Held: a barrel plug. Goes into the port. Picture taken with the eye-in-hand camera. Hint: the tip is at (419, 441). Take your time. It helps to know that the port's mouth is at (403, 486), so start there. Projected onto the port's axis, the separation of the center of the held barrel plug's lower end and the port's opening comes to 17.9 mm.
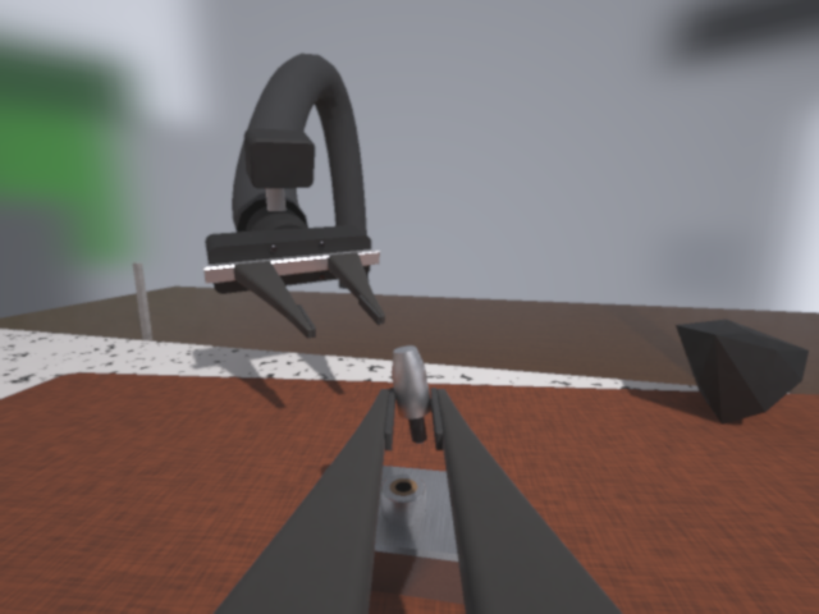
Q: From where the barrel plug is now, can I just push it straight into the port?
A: No. Swing the barrel plug's top 9 degrees to the right, pivoting on its tip. Shift the barrel plug 5.7 mm to the left and 0.6 mm further from the camera. Then push it straight in.
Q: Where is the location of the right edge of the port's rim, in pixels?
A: (412, 486)
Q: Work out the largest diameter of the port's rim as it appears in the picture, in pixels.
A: 17 px
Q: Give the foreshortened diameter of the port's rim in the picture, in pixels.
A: 11 px
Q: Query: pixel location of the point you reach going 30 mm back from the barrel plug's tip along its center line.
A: (406, 356)
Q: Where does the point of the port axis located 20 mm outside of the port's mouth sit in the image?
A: (403, 434)
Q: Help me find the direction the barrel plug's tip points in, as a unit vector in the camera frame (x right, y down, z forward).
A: [0.15, 0.97, 0.17]
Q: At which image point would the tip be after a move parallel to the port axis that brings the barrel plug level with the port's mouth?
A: (419, 487)
